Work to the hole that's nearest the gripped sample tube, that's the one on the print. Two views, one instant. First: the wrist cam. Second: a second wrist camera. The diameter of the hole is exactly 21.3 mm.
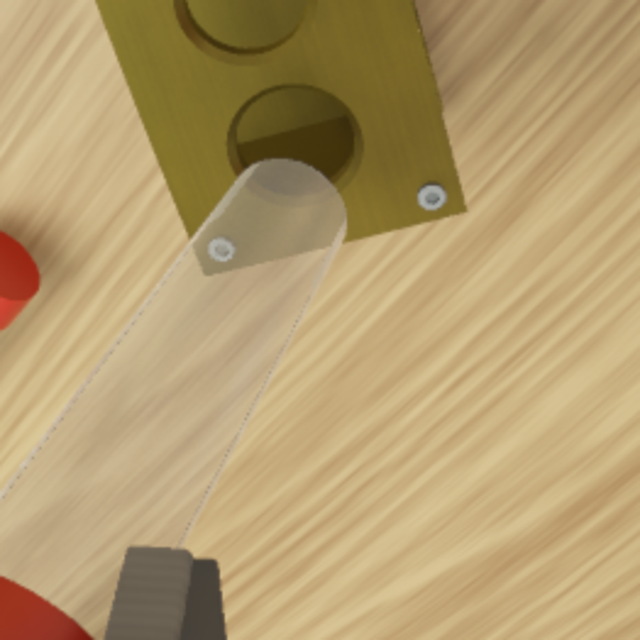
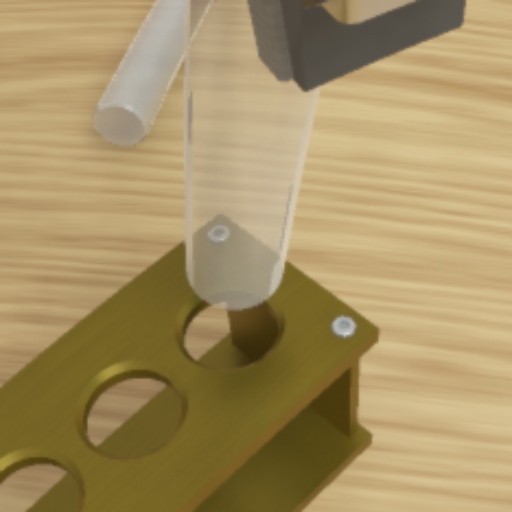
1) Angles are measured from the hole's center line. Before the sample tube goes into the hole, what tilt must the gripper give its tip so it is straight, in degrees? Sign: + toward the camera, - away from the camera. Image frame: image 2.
+14°
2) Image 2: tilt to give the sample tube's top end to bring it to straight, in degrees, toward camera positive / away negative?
-14°
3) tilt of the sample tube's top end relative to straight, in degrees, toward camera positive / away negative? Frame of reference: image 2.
+14°
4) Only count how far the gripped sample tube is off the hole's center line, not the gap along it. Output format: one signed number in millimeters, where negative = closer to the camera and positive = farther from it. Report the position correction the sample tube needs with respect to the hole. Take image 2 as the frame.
-0.8
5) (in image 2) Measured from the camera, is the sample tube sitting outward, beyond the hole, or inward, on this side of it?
Outward
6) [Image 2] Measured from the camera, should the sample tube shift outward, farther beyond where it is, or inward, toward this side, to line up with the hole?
Inward
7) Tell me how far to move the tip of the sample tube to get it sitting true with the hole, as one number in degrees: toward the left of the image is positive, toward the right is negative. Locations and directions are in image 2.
-5°
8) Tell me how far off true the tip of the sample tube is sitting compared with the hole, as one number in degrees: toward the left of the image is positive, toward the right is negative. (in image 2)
5°
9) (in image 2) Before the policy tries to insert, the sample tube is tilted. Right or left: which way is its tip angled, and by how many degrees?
Left, 5 degrees
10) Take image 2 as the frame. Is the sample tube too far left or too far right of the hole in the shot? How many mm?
Right, 2.8 mm
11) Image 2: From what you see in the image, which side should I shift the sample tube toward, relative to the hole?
The left
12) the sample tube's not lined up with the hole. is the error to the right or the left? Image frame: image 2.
to the right
